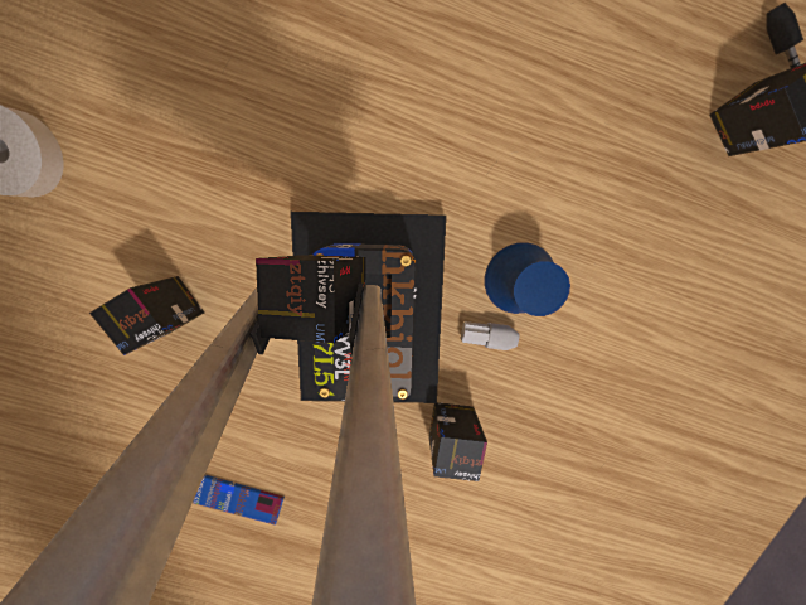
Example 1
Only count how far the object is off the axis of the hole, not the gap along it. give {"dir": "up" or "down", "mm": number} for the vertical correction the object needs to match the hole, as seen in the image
{"dir": "down", "mm": 14}
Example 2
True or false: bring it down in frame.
True
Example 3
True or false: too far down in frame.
False
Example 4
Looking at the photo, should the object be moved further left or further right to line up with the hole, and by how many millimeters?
Further right, 7 mm
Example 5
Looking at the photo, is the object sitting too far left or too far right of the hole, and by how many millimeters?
Too far left, 7 mm
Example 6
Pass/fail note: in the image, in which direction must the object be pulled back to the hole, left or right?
Right
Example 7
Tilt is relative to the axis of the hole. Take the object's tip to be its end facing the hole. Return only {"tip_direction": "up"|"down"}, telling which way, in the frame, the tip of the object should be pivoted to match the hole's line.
{"tip_direction": "up"}
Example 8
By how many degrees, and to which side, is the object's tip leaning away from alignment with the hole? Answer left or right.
10 degrees, right
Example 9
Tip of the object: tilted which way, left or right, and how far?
10° to the right
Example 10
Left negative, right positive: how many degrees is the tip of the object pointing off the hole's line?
10°
